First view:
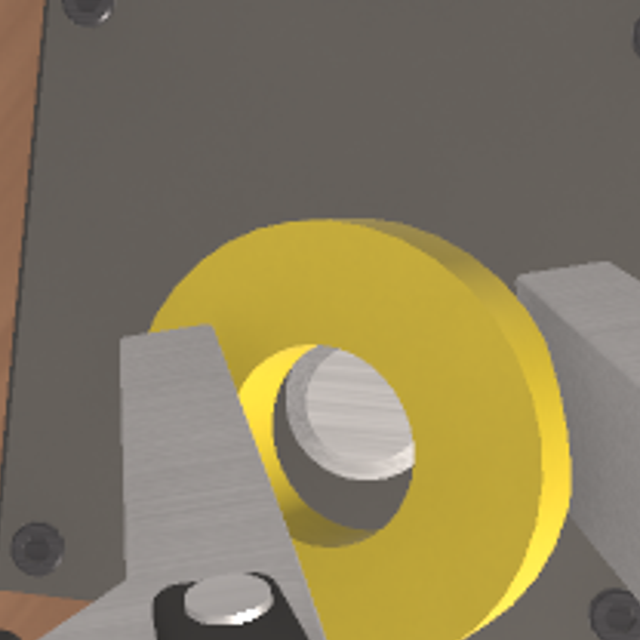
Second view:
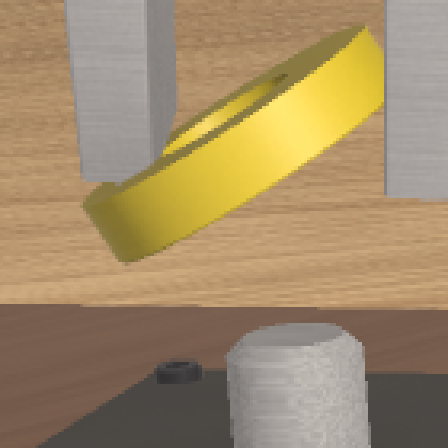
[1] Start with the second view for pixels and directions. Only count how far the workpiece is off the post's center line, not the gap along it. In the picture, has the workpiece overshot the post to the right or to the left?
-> It has overshot to the left.
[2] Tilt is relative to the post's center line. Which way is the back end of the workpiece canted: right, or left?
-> It's canted left.
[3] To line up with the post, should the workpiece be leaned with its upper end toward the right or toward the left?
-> Its upper end should be leaned toward the right.
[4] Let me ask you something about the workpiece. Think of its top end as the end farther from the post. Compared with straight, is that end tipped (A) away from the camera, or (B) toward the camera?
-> A
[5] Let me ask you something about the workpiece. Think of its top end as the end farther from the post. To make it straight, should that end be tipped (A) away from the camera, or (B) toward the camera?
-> B
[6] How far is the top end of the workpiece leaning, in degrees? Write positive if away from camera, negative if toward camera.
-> +3.9°
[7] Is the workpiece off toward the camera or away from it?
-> toward
